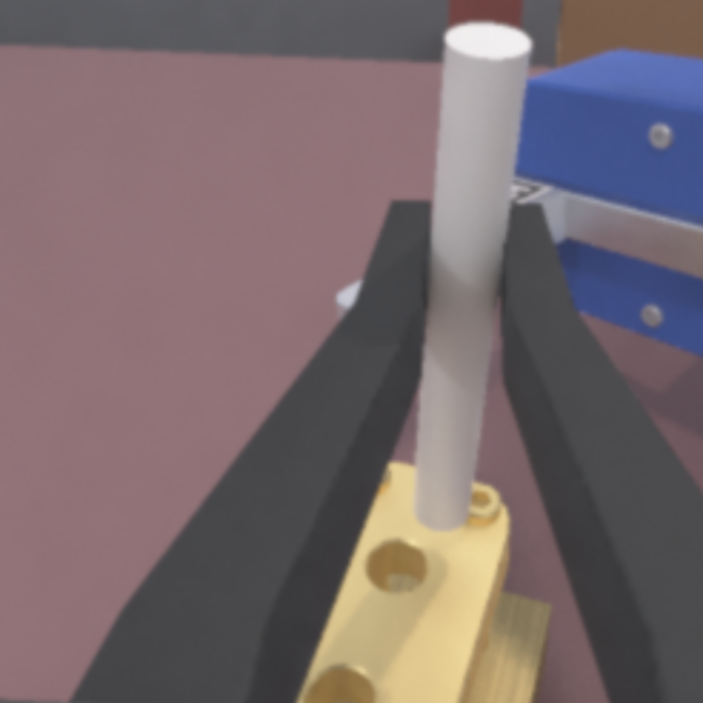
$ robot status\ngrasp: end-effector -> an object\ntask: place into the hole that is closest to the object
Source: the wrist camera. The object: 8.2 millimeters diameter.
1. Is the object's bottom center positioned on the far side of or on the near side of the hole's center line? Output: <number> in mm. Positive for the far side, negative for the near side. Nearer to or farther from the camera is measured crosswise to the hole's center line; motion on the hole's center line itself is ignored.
3

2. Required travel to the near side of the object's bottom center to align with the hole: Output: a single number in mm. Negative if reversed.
3

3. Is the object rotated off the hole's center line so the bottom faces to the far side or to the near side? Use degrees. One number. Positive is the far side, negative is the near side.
5

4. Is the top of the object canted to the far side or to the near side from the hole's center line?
near side

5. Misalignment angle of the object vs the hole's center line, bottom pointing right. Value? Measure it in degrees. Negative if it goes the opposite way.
-3
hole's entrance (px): (397,564)
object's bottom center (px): (441,507)
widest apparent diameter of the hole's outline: 61 px
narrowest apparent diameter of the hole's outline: 51 px
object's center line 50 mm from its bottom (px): (470,219)
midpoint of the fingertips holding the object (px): (465,238)
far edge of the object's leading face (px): (440,483)
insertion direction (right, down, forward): [0.00, 0.87, 0.49]
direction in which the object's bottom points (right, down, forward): [-0.05, 0.82, 0.56]
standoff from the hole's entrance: 8 mm
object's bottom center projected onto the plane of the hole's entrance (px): (440,545)
